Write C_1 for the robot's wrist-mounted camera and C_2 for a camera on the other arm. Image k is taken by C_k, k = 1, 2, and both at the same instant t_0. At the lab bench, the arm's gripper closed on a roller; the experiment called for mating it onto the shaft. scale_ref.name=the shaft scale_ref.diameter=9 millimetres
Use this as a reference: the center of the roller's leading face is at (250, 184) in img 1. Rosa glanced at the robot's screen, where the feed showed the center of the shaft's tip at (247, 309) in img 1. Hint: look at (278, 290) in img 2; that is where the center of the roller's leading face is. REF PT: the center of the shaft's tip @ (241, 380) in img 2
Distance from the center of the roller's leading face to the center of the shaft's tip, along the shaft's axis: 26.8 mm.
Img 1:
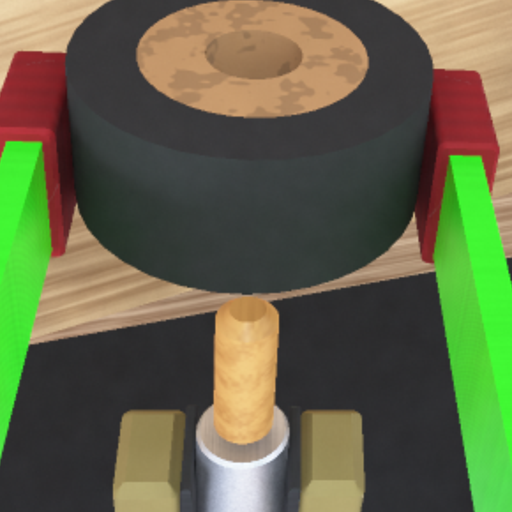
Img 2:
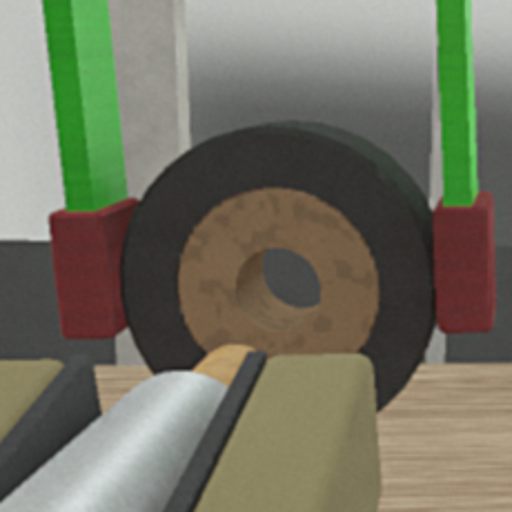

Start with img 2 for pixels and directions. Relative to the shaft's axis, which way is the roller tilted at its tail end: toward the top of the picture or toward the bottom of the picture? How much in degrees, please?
down, 1.0 deg
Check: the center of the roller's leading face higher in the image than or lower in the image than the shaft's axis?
higher
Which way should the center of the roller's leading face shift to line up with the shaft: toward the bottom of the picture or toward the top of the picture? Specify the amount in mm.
down, 5.5 mm
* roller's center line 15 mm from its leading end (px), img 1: (253, 81)
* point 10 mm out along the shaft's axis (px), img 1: (249, 256)
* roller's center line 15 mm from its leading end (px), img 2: (297, 273)
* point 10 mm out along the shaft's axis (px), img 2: (258, 360)
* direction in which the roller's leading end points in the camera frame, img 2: [0.02, 0.28, -0.96]
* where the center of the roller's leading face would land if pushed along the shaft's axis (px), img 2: (235, 332)
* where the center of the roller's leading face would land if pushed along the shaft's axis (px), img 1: (244, 337)
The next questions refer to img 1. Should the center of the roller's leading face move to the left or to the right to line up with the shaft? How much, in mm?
right, 0.3 mm
